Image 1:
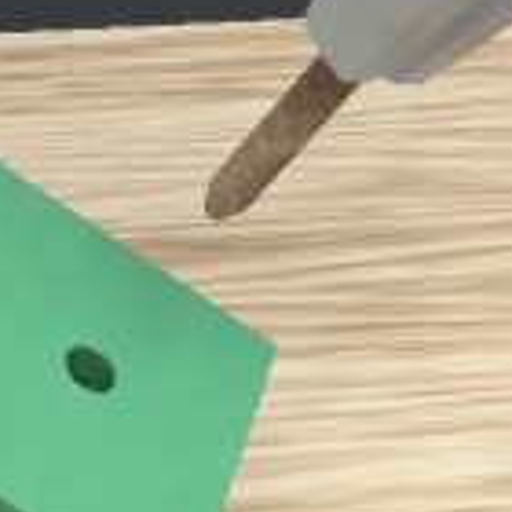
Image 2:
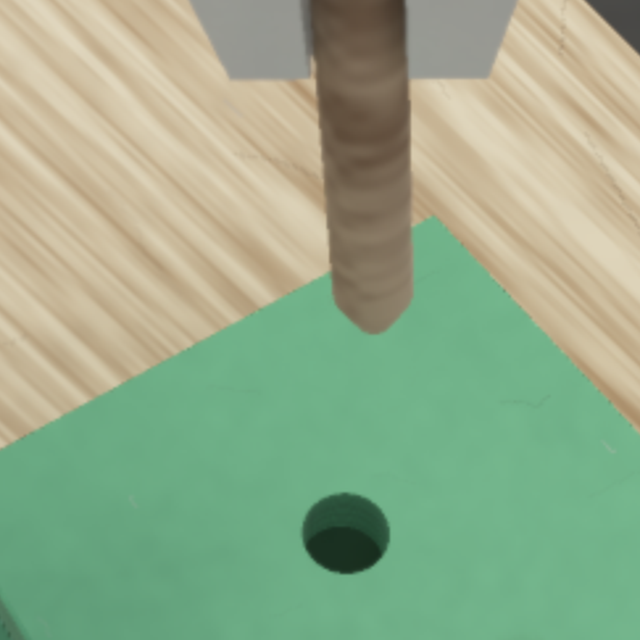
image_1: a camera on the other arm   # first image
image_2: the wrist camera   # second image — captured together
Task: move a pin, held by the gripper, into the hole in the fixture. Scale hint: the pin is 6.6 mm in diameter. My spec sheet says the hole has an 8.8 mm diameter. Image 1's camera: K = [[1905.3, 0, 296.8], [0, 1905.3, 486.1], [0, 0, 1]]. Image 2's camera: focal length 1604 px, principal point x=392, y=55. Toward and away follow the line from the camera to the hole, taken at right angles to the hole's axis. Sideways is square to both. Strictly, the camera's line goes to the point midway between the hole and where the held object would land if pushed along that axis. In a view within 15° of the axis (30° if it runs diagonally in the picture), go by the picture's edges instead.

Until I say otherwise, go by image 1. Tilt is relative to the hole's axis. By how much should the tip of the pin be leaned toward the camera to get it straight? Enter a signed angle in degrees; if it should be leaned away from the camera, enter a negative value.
-5°
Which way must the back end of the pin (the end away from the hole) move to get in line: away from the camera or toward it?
Toward it
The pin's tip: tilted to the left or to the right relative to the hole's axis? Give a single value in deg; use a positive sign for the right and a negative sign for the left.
-2
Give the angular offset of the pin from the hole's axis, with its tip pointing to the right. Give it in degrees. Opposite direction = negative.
-2
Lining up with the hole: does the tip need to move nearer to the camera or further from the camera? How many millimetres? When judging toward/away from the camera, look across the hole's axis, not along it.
0 mm
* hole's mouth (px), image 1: x=90, y=369
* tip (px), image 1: x=212, y=212
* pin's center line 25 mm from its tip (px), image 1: x=321, y=89
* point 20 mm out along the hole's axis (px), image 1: x=156, y=288
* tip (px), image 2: x=374, y=319
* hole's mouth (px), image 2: x=345, y=532
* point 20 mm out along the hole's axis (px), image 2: x=359, y=422
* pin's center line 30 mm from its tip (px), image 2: x=362, y=64
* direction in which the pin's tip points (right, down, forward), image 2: [0.02, 0.70, 0.71]
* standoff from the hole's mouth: 37 mm
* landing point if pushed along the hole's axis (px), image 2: x=346, y=538
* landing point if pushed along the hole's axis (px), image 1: x=87, y=365
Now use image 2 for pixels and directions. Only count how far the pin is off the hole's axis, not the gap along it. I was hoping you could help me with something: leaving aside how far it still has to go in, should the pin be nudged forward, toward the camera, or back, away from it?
back
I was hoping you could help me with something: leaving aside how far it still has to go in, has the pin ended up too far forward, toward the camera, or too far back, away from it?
forward
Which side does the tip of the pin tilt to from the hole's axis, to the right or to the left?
right
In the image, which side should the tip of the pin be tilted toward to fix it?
Left
